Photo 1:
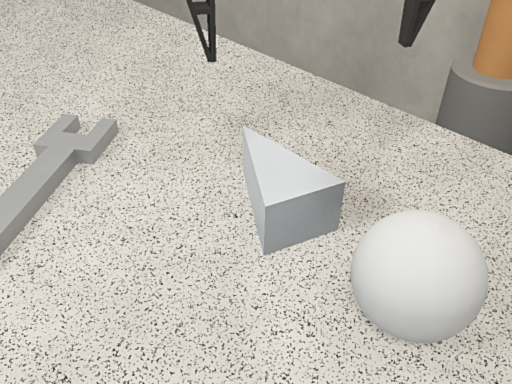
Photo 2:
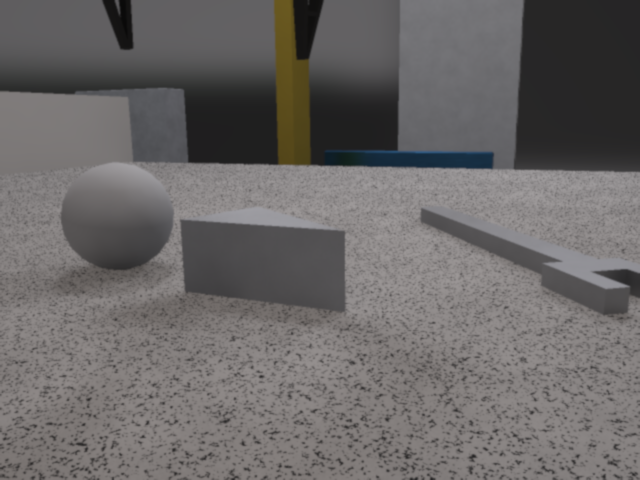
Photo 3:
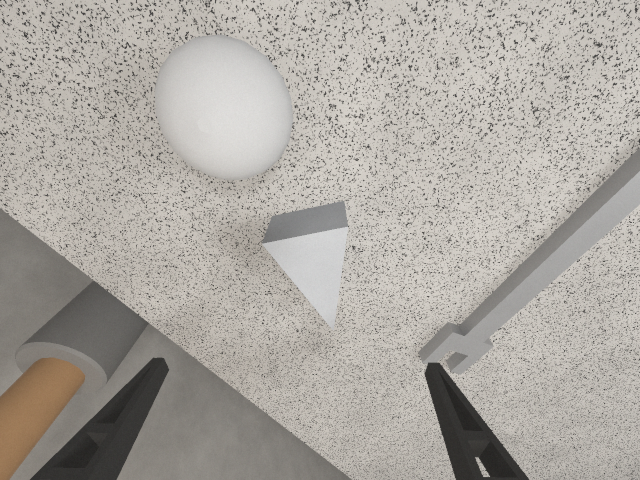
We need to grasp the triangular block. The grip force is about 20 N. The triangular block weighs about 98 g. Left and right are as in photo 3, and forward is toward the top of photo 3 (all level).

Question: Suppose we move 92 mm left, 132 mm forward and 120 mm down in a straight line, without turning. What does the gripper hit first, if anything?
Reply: The ball
